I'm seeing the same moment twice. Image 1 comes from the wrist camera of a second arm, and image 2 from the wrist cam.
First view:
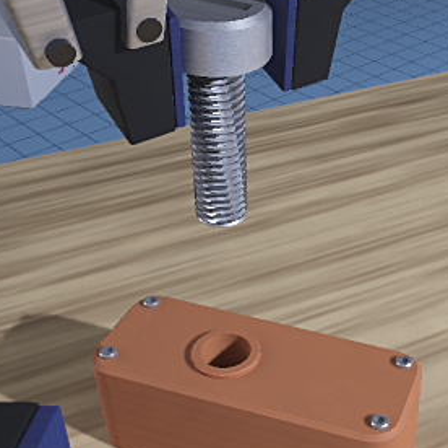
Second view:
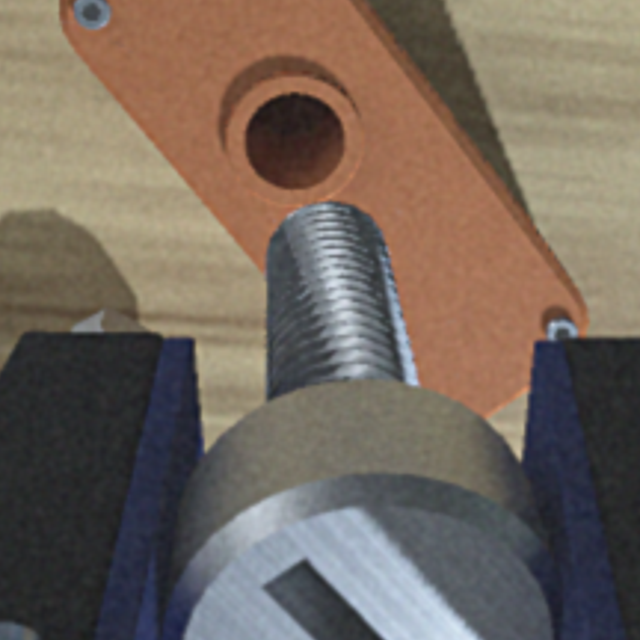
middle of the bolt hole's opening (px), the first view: [225, 350]
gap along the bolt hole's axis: 42 mm
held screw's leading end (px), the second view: [327, 255]
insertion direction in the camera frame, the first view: [-0.04, 0.80, 0.60]

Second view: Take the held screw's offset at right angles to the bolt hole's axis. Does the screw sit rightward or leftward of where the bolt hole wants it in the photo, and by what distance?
Rightward, 2 mm

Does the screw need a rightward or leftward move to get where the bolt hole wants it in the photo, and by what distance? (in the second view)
Leftward, 2 mm
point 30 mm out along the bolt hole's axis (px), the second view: [301, 216]
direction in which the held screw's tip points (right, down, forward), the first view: [-0.09, 0.75, 0.65]
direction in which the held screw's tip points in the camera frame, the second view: [-0.09, -0.35, 0.93]
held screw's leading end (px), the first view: [221, 213]

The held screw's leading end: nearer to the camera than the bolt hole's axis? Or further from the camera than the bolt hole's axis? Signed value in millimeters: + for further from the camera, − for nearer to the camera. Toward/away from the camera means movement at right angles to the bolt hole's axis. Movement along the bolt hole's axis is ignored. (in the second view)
0
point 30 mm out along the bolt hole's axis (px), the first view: [217, 257]
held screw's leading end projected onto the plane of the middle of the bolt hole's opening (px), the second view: [311, 141]

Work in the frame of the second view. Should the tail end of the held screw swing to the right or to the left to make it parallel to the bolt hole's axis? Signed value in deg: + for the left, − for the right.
-1
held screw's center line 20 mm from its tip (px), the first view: [218, 139]
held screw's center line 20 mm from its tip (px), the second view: [338, 363]
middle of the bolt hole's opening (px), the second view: [295, 141]
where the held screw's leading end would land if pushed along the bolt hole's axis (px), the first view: [233, 347]

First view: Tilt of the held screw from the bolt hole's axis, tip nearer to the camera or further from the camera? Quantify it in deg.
5° further
